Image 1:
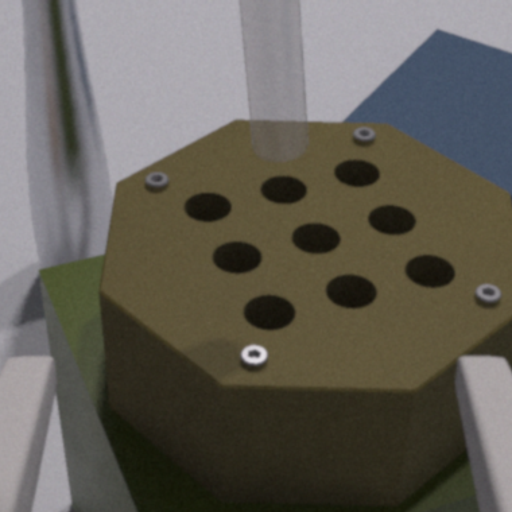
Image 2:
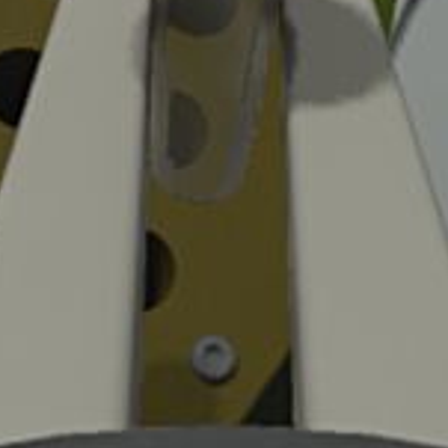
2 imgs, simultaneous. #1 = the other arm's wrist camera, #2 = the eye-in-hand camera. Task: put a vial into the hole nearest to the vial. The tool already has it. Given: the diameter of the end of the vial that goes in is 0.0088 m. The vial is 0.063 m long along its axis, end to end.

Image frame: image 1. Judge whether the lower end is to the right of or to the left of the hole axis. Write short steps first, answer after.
Lower end at (280, 150), hole at (269, 312)
Gap along the axis ≈ 34.2 mm
Pushed straight in, it lands at (274, 310)
Its miss has a component of 4.7 px right
Scale that way ≈ 5.67 px/mm
Offset = 4.7 / 5.67 = 0.8 mm
=> right
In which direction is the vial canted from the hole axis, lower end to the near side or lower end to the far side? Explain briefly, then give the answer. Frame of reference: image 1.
Lower end at (280, 150)
20 mm back along its center line: (271, 27)
If it were straight, that would be at (285, 35)
The difference has a component of 9.3 px to the far side
At about 3.57 px/mm, that's 9.3 / 3.57 = 2.6 mm
Its tail end leans asin(2.6 / 20) = 7° that way, so its lower end points to the near side
=> near side
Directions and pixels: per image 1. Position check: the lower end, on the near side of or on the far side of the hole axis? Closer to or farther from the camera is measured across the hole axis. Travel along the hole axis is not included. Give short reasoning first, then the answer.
Image 1: lower end at (280, 150), hole at (269, 312)
Image 2: lower end at (198, 157), hole at (132, 268)
Let g be the gap along the axis, d the offset away from image 1's camera, and s the offset to the right in image 1
s ≈ 0.8 mm
In image 1 it looks 25.4 mm out along the axis: 0.73 g + 0.68 d = 25.4
In image 2 it looks -0.5 mm across the axis (right is positive): -1.0 d + 0.07 s = -0.5
Solving: g = 34.3 mm, d = 0.6 mm
=> far side
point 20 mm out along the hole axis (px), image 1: (272, 223)
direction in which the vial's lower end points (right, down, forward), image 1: [0.08, 0.79, 0.61]
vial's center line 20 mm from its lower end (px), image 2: (207, 79)
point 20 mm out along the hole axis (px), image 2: (168, 214)
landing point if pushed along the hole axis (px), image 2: (132, 259)
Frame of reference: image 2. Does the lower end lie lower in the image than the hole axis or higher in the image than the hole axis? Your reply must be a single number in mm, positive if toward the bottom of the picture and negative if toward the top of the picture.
-1.0
